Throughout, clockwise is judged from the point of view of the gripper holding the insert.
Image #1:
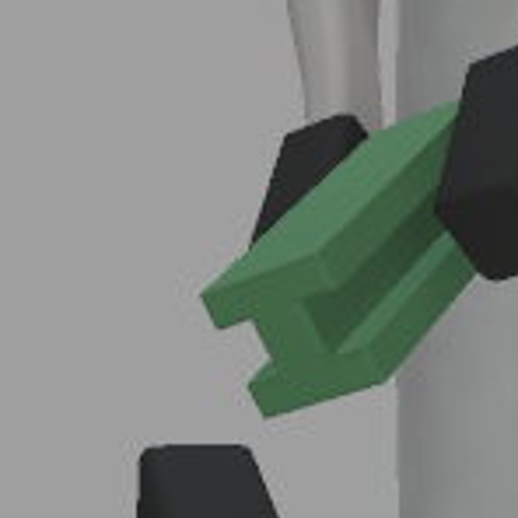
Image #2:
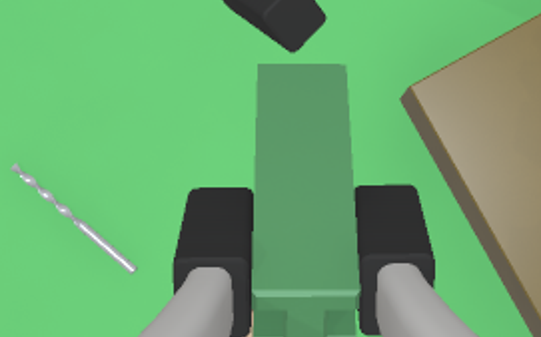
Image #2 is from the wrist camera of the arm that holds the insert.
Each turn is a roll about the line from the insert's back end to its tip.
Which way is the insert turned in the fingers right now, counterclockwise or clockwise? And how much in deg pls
Clockwise, 1 deg
